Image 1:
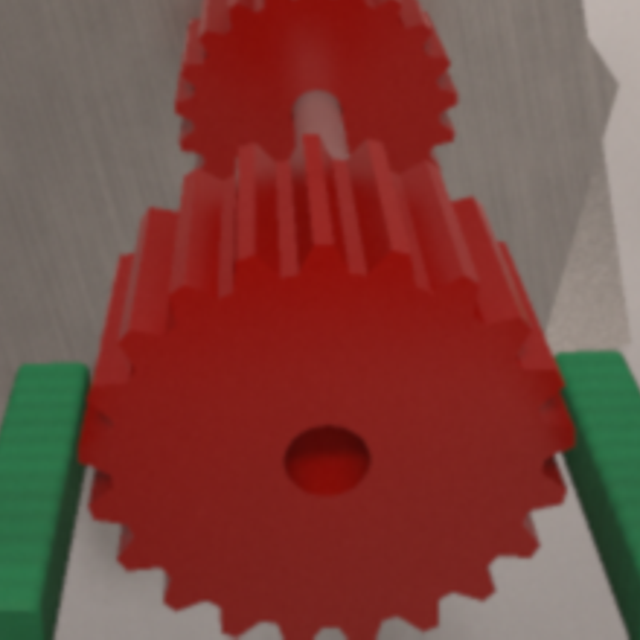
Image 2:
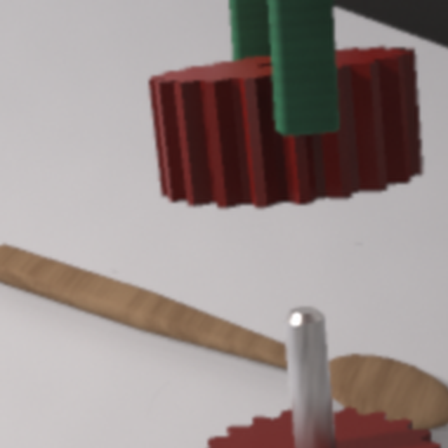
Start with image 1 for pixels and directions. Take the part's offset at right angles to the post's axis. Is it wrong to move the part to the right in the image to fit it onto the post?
No

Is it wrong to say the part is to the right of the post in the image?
Yes

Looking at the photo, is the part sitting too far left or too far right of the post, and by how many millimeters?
Too far left, 4 mm

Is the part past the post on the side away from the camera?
No

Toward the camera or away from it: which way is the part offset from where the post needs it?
Toward
